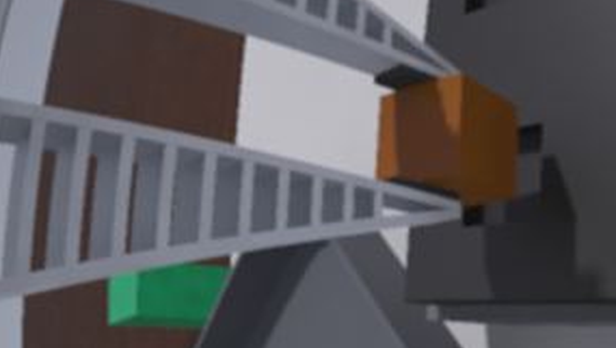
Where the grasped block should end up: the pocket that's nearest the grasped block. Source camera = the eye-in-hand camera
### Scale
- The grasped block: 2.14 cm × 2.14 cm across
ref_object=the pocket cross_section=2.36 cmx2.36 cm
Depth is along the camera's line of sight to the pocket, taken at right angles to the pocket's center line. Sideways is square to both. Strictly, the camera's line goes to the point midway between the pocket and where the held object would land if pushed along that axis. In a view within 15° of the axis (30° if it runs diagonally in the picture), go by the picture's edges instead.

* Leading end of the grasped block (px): (476, 159)
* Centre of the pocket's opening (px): (501, 176)
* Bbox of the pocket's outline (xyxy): [462, 122, 542, 227]
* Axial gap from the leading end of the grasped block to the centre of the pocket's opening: 13.0 mm
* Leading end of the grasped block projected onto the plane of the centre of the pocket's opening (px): (512, 172)
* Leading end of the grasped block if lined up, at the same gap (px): (464, 163)
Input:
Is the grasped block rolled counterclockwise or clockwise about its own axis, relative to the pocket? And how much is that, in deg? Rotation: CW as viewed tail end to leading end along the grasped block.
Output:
Counterclockwise, 3 degrees
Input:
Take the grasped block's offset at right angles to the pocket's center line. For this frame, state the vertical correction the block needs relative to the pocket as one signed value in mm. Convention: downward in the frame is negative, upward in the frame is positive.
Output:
-1.8 mm
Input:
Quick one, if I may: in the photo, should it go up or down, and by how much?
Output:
Down, 1.8 mm
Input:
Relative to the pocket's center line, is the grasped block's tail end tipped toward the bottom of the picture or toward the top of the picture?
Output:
Up
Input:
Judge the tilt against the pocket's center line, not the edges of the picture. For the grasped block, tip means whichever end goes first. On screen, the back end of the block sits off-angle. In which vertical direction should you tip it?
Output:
Down
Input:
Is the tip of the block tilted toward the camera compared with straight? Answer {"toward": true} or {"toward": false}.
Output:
{"toward": false}
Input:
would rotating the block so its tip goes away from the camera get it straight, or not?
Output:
no
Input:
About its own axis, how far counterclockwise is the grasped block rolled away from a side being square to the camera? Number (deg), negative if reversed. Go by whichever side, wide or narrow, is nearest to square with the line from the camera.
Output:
30
